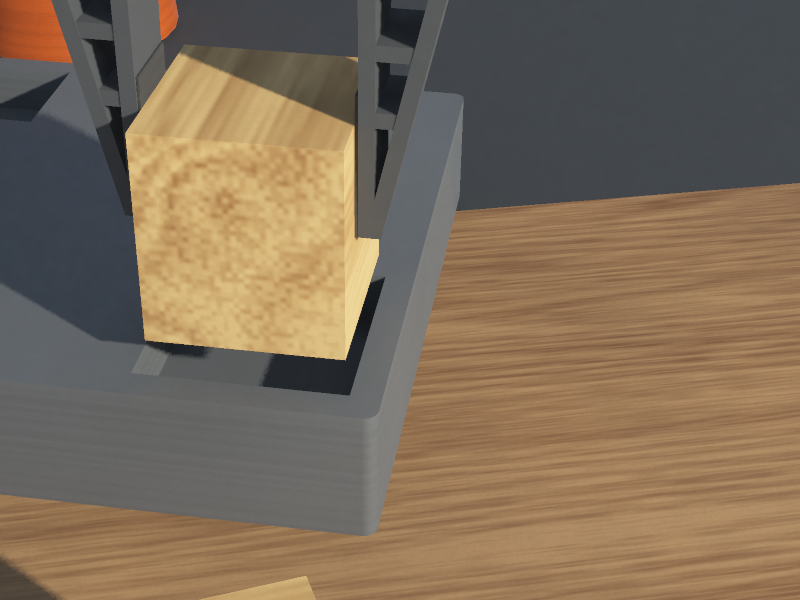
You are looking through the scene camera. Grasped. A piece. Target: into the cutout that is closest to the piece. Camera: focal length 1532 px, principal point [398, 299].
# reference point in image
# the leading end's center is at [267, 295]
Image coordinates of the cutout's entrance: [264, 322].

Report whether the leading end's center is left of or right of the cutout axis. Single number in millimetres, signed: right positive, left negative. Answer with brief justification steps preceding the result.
Leading end at [267, 295], cutout at [264, 322]
Gap along the axis ≈ 6.2 mm
Pushed straight in, it lands at [268, 322]
Its miss has a component of 3.8 px right
Scale that way ≈ 5.32 px/mm
Offset = 3.8 / 5.32 = 0.7 mm
Final answer: 0.7

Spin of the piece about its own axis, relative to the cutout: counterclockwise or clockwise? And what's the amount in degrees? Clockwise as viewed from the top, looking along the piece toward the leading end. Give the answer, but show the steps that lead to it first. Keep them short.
Across its leading end, its midline runs from [172, 286] to [363, 304]
Matched to the cutout, that would run from [172, 286] to [363, 304]
So it's rolled about 0°
Final answer: 0 degrees

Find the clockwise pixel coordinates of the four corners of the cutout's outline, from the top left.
[189, 258], [385, 276], [349, 395], [130, 372]

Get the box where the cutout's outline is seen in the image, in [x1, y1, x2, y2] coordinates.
[130, 258, 385, 395]

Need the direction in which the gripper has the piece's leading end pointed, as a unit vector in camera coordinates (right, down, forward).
[-0.01, 0.84, 0.55]

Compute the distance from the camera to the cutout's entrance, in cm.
29.0 cm
